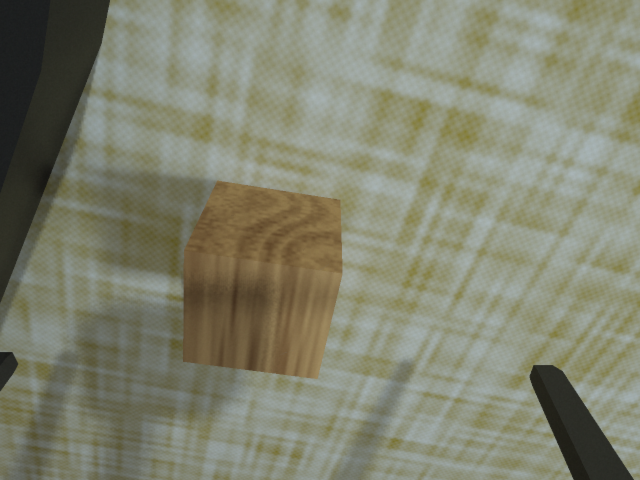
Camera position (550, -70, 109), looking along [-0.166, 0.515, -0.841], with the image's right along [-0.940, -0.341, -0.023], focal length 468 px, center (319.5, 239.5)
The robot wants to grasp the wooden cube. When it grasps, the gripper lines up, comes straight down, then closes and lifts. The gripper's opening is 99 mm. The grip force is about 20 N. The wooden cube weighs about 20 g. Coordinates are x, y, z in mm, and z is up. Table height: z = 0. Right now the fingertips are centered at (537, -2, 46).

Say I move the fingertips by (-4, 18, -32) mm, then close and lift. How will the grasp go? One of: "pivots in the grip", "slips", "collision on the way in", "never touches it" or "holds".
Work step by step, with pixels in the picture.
Open fingertips: (95, 317) and (462, 326)
Their height above the table: 15 mm
Way in: clear.
The fingers overlap it by 17 mm from their tips.
They meet a corner or a slope.
That's too steep for friction to hold.
Answer: slips

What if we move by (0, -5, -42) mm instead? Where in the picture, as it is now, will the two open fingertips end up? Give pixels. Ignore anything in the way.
(105, 226) and (484, 234)

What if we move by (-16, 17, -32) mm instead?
(141, 327) and (504, 335)
